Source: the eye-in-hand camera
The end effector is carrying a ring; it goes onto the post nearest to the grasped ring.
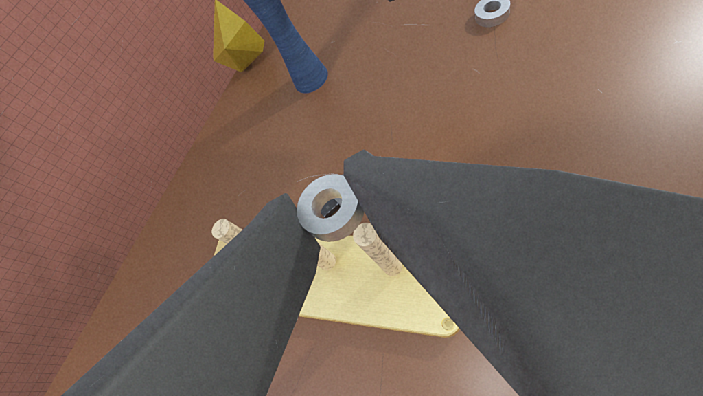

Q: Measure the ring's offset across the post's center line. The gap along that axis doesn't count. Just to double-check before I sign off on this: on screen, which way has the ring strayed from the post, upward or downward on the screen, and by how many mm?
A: Downward, 2.2 mm

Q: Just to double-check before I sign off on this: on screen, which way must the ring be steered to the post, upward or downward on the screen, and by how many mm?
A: Upward, 2.2 mm

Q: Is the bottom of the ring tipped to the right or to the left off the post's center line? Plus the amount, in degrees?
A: 0.9 degrees right

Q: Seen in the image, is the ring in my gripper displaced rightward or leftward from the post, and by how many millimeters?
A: Leftward, 1.8 mm

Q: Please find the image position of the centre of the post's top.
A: (364, 234)

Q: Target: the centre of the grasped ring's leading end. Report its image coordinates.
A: (334, 212)

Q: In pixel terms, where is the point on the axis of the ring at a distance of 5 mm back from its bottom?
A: (329, 205)

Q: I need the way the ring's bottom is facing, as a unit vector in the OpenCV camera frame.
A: [0.37, 0.45, 0.82]

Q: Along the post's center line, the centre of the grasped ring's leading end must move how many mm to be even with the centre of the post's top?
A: 28.5 mm

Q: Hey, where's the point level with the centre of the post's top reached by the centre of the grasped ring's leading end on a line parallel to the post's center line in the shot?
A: (360, 239)
